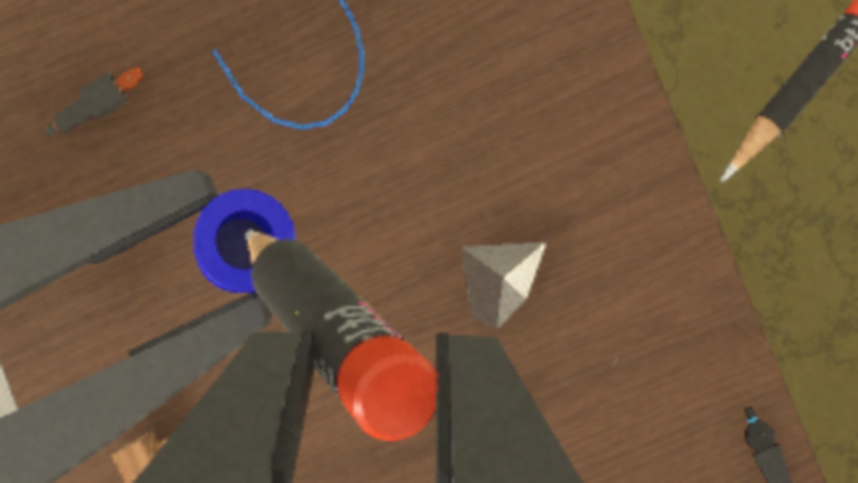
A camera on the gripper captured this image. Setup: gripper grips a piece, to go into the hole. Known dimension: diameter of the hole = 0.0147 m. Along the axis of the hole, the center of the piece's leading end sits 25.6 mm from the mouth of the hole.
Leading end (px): (249, 233)
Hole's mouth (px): (244, 240)
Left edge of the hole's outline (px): (215, 240)
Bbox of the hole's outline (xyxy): [215, 210, 274, 269]
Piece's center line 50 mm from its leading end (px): (312, 303)
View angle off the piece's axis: 20°
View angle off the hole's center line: 4°
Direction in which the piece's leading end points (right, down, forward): [-0.27, -0.38, 0.89]
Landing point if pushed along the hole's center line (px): (245, 241)
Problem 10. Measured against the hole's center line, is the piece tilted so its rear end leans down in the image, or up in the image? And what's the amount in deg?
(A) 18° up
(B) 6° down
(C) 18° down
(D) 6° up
C
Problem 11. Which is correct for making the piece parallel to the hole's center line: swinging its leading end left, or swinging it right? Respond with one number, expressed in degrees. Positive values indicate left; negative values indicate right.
-11
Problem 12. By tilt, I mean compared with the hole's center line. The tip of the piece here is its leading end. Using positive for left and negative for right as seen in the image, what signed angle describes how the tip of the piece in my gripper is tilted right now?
11°
